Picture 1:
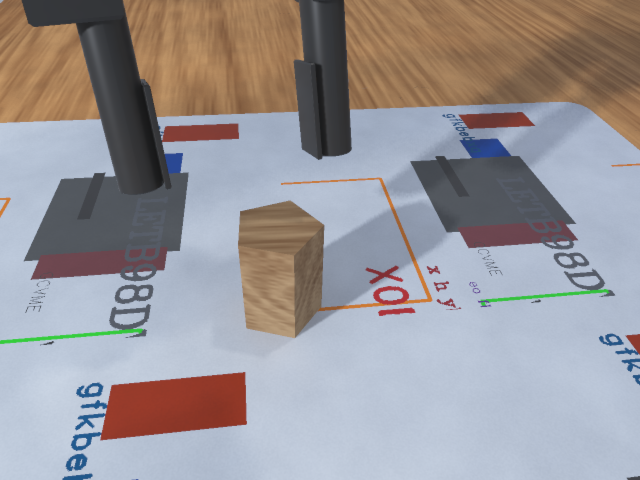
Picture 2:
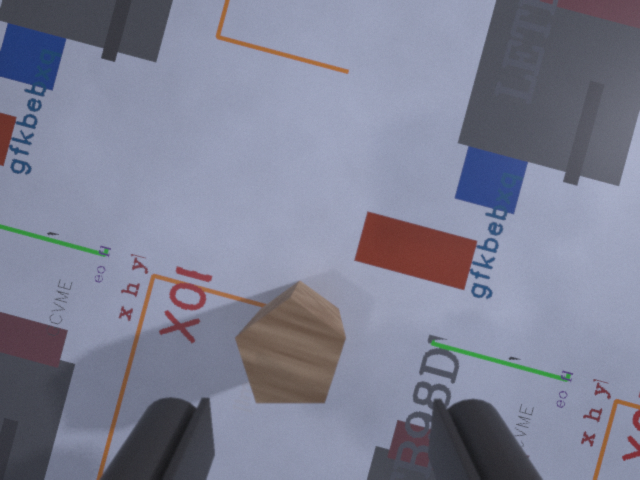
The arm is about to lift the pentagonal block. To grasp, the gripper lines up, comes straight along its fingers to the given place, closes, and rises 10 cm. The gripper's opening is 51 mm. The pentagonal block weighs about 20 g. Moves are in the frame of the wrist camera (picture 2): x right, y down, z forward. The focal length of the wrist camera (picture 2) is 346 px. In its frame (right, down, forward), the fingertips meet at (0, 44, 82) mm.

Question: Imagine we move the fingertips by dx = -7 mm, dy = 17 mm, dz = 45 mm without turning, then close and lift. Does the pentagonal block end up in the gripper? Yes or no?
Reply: No

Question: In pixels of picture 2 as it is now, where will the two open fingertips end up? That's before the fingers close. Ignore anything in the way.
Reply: (232, 406) and (371, 407)

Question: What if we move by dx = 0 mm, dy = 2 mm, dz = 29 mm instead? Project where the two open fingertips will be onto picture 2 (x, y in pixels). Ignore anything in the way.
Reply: (241, 383) and (400, 384)

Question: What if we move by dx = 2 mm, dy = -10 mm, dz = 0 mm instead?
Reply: (222, 383) and (439, 384)
